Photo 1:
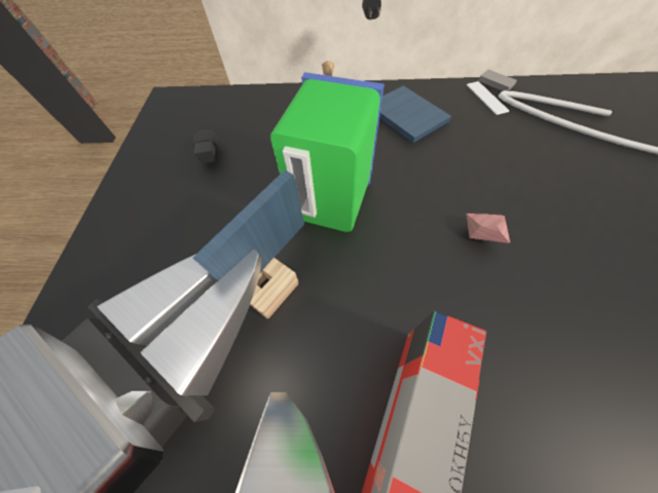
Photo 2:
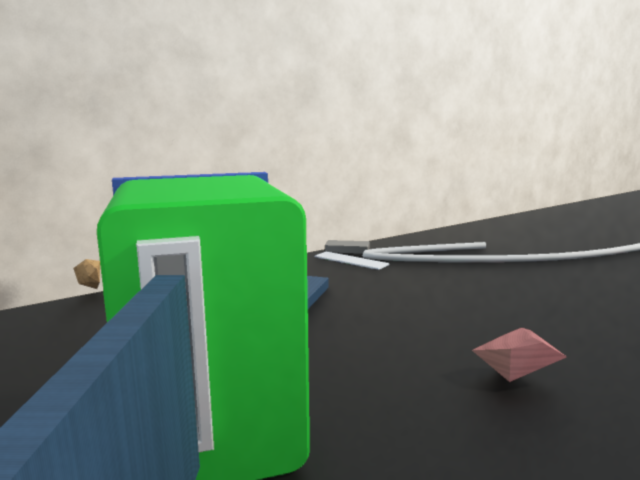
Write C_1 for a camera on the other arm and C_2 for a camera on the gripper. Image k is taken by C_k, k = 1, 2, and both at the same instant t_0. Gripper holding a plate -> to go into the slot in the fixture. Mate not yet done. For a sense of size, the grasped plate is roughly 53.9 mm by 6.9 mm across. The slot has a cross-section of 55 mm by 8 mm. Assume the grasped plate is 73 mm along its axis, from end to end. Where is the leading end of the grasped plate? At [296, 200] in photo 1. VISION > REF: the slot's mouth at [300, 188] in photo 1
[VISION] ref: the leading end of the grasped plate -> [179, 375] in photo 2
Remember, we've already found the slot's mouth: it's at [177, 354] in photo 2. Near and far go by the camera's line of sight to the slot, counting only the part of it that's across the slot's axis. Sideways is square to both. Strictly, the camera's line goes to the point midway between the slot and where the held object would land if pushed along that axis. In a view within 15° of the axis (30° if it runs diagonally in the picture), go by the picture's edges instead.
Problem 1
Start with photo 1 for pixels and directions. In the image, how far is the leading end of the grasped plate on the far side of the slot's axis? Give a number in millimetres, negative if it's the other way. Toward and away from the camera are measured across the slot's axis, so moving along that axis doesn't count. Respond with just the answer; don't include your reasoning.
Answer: 1.2
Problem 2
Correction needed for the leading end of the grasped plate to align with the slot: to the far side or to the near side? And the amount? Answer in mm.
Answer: 1.2 mm to the near side
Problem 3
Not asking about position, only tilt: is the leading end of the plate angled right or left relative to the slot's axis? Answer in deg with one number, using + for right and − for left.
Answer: 16
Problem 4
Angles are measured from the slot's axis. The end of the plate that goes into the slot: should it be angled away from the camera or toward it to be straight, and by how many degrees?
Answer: Away from the camera, 9°
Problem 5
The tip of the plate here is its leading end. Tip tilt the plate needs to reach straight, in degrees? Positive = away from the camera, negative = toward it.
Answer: +9°
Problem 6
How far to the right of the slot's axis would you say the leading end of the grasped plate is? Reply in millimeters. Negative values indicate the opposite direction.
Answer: 0.5
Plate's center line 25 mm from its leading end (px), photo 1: [271, 225]
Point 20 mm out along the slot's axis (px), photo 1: [290, 210]
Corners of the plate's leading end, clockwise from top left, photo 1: [285, 169], [293, 174], [304, 223], [297, 219]
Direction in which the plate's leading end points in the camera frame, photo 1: [0.59, -0.72, 0.36]
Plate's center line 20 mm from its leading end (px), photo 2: [152, 424]
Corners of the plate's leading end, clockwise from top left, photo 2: [156, 274], [184, 274], [200, 466], [174, 466]
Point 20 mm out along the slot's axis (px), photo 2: [180, 392]
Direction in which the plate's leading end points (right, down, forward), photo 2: [0.02, -0.26, 0.97]
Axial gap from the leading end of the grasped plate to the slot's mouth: 9.4 mm
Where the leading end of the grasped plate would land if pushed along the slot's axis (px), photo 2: [178, 359]
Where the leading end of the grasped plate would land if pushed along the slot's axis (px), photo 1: [300, 189]
